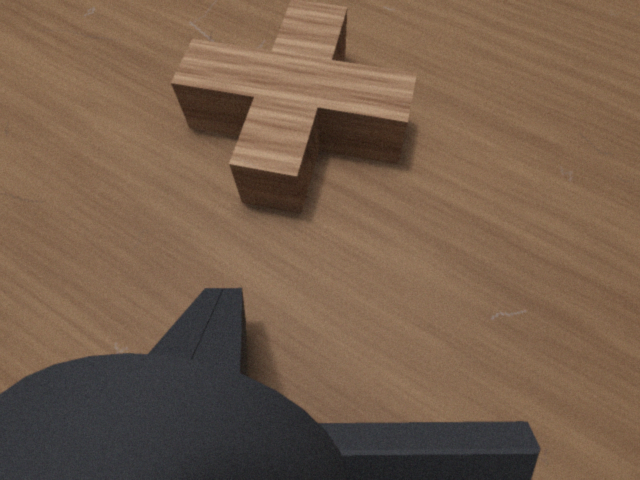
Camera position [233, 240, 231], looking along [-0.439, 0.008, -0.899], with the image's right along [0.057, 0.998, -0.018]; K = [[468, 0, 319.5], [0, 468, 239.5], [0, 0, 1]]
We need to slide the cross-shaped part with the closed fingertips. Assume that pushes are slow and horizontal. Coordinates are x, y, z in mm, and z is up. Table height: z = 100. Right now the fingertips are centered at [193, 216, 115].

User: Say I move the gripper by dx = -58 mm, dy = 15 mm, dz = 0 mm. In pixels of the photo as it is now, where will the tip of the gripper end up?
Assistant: [280, 123]

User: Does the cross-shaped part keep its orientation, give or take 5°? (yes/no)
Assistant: yes
